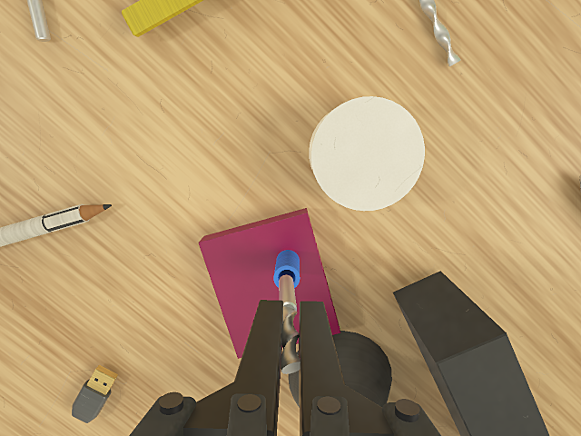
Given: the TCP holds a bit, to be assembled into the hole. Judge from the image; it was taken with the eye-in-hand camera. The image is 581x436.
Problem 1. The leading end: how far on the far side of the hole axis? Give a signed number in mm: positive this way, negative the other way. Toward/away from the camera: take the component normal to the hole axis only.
-1.8
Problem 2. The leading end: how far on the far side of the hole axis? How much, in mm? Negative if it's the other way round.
-1.8
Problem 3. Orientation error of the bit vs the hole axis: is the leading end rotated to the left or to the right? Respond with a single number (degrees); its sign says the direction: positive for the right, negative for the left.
-3
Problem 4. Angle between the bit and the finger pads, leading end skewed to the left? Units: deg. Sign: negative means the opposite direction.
3
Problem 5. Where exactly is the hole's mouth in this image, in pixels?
(286, 278)
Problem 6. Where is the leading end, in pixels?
(286, 281)
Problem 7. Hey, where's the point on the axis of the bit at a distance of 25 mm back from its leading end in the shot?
(287, 307)
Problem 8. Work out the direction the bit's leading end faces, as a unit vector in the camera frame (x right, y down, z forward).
[-0.04, -0.21, 0.98]
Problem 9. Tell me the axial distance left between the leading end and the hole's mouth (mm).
8.5
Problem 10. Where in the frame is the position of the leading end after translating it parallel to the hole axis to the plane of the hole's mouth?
(286, 274)
